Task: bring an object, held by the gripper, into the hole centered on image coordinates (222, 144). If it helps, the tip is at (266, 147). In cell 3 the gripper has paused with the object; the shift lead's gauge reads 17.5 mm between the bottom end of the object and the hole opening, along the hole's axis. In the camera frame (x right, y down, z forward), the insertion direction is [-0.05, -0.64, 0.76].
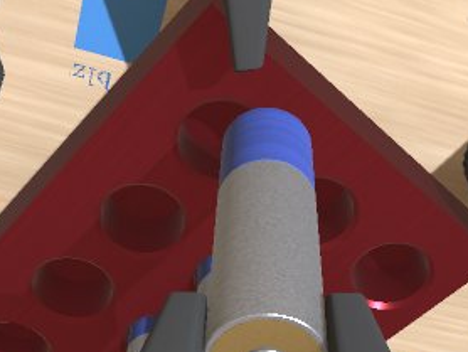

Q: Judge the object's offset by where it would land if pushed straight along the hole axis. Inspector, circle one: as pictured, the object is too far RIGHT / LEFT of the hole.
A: Right

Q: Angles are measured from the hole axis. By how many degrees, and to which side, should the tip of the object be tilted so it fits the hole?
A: 2° to the left

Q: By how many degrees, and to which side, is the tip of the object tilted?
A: 2° to the right

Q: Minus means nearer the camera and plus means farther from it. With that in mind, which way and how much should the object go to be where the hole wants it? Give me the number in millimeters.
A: +9.0 mm

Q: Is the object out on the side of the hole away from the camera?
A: No
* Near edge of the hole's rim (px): (220, 103)
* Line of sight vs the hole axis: 30°
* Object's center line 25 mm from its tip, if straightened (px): (271, 207)
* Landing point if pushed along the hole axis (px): (264, 111)
